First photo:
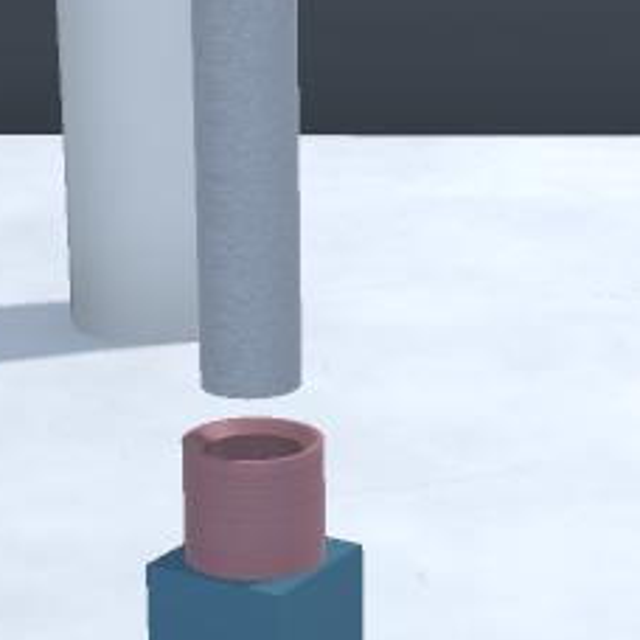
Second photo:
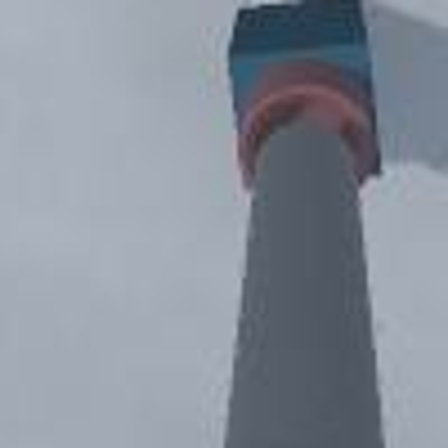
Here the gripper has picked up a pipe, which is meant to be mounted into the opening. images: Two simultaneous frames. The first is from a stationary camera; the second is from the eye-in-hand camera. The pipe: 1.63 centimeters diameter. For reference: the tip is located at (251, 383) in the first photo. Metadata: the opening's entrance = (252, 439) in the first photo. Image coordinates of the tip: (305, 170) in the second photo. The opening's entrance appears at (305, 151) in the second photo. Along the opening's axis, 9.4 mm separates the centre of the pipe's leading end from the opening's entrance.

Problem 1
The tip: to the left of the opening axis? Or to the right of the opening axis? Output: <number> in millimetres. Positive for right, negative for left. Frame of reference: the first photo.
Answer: -0.1
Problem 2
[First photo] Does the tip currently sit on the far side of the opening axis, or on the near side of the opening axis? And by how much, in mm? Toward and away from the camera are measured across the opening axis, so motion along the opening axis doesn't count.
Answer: 0.1 mm to the far side
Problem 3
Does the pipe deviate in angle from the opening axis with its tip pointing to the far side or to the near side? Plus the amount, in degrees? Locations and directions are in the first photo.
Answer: 0°
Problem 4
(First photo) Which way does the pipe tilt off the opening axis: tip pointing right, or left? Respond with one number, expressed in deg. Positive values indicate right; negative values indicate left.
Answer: 0
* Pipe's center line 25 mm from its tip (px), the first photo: (248, 231)
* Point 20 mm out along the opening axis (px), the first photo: (250, 319)
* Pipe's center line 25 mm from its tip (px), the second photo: (305, 225)
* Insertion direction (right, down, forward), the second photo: [0.02, -0.20, 0.98]
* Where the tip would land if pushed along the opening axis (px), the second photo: (305, 152)
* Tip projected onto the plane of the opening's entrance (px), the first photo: (252, 439)
